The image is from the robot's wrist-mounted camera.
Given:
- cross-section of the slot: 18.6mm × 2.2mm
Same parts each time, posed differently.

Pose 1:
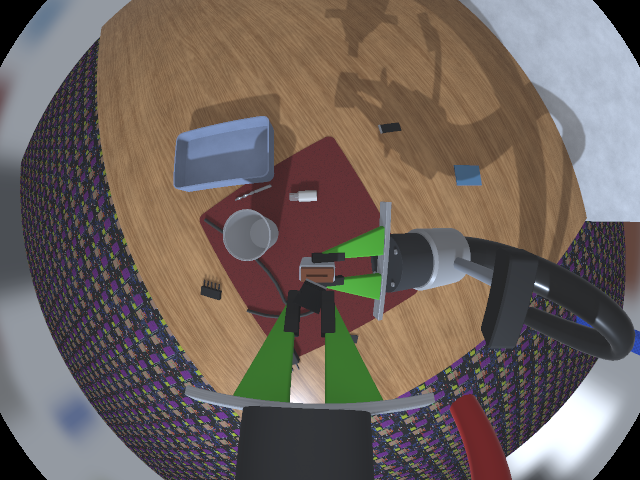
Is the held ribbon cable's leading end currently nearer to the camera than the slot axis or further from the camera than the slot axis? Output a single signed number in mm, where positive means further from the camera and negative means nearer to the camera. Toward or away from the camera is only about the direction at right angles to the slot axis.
-2.3

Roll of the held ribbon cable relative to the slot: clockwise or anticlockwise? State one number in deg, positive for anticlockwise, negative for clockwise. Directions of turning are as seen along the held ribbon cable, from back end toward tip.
-23
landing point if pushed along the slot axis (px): (317, 273)

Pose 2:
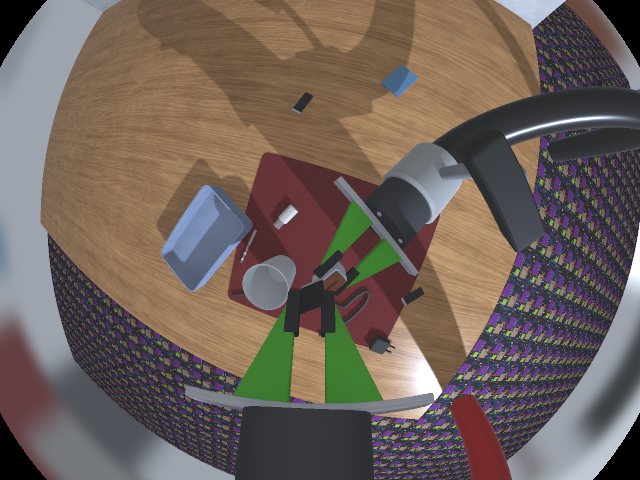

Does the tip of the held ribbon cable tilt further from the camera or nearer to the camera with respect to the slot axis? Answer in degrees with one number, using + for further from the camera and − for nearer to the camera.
3

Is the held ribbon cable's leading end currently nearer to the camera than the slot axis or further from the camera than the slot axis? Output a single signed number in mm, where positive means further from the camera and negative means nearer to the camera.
-15.4

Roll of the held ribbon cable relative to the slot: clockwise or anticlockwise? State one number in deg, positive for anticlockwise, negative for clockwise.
-18

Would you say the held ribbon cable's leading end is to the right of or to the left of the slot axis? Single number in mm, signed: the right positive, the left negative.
-14.1
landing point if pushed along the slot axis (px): (313, 271)

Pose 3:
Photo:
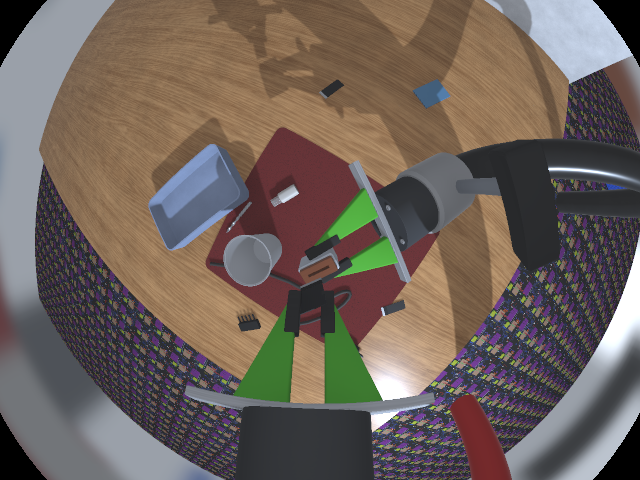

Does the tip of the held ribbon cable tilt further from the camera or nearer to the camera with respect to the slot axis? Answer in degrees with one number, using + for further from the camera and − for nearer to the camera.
3

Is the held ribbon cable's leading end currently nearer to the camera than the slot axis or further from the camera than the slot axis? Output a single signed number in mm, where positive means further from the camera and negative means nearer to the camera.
5.1

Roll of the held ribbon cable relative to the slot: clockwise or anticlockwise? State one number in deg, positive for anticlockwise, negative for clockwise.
-3

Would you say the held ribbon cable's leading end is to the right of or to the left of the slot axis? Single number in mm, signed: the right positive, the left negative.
-5.3
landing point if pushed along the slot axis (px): (311, 276)

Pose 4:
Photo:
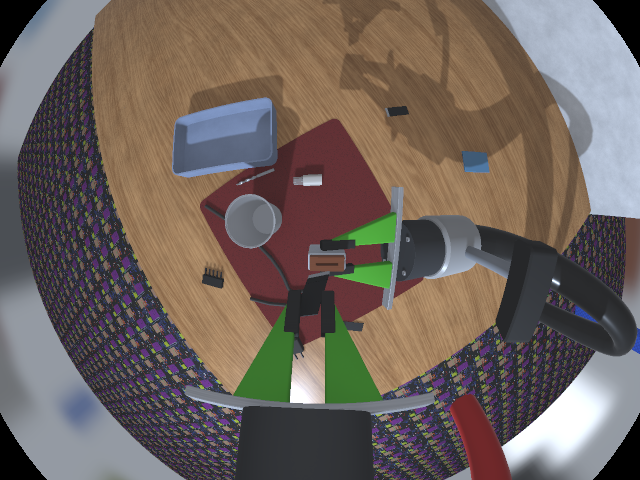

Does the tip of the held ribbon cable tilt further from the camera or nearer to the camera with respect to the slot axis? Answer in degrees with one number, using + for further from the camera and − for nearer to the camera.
-17

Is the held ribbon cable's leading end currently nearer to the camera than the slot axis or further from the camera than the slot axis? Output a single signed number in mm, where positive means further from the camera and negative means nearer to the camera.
0.5

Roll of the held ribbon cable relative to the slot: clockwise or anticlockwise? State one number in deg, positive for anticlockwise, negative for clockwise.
22

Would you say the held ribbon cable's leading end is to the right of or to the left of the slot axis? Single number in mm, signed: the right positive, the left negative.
-6.2
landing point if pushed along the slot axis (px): (319, 264)

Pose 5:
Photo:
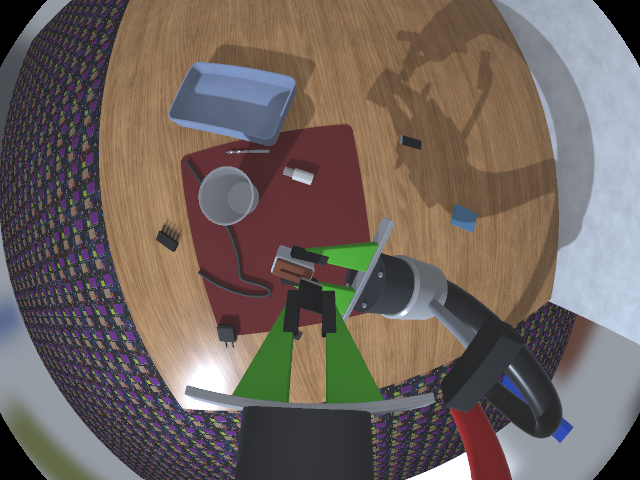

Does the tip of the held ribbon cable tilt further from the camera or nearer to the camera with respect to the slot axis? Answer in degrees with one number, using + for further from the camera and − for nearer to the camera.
1

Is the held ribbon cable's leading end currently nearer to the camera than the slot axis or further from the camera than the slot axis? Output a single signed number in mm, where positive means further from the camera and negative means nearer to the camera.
5.9

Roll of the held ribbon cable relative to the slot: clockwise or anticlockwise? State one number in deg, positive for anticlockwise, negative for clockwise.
0

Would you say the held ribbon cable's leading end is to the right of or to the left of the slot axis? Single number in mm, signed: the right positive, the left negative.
14.9
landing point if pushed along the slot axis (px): (311, 280)

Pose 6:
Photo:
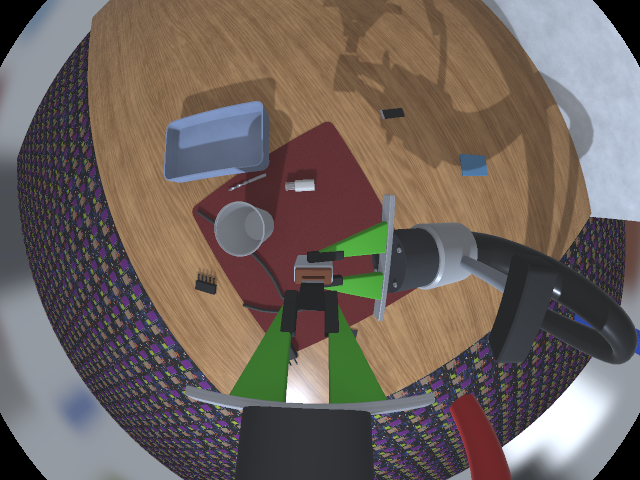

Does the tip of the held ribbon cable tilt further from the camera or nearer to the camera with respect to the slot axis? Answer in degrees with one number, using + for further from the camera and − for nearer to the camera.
0

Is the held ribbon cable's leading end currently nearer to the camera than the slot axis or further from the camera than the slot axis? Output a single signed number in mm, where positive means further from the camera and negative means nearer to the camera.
-0.1

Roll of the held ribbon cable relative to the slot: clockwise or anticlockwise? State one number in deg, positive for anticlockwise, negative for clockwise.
0
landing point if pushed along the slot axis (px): (313, 277)

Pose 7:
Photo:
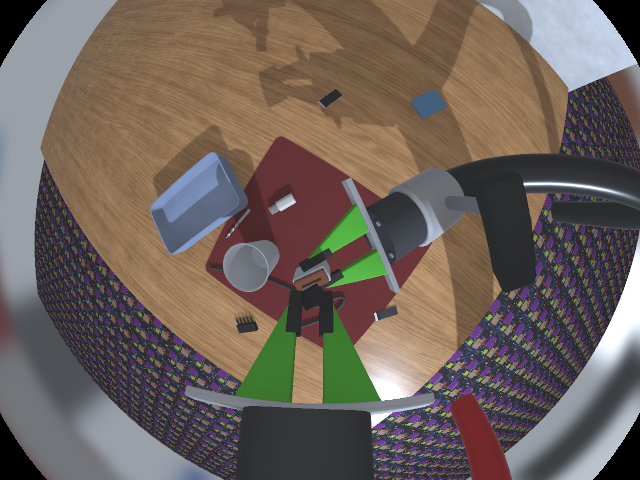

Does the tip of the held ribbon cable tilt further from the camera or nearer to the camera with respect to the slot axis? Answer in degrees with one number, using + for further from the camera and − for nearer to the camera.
15

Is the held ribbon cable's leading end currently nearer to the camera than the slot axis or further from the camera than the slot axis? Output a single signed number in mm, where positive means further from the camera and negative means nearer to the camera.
-5.6

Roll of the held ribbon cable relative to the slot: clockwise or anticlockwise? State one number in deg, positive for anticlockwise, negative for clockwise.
0

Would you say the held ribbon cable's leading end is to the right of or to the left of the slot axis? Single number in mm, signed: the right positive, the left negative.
-3.9
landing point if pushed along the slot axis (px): (307, 276)

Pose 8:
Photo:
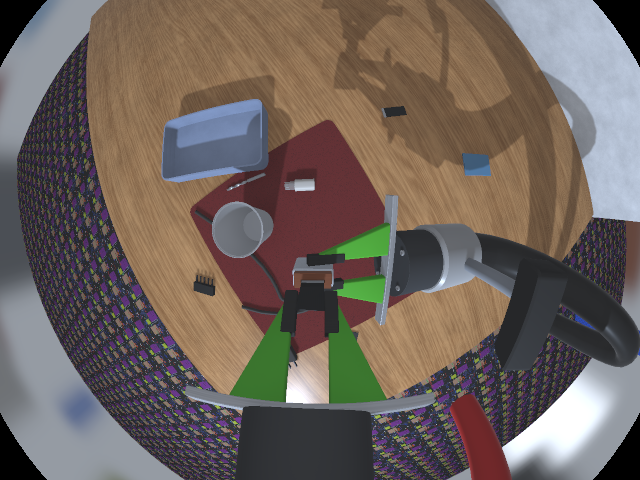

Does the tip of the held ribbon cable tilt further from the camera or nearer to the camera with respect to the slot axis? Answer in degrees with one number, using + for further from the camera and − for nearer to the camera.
0

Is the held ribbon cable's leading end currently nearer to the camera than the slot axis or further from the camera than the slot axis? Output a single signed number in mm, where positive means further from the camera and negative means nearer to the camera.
0.0

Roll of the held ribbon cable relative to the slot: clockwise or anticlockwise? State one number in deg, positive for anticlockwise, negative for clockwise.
0

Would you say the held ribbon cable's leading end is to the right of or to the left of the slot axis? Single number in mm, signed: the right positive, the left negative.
0.0
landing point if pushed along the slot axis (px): (312, 281)
